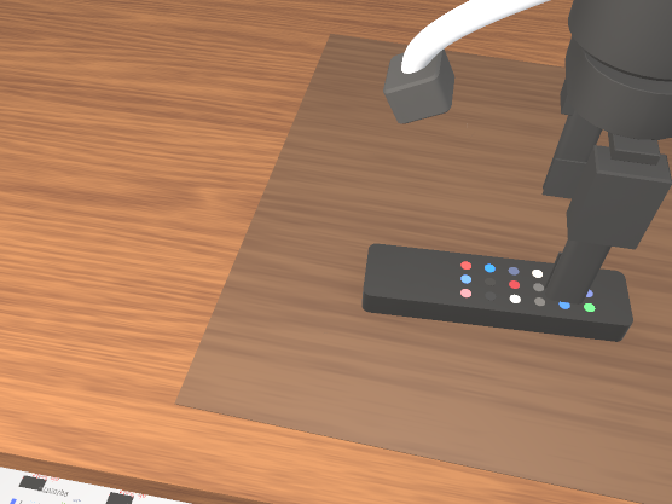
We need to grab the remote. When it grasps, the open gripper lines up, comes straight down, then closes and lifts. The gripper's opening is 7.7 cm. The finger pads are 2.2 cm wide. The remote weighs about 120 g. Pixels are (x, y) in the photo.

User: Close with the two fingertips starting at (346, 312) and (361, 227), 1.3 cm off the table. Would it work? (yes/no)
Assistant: no
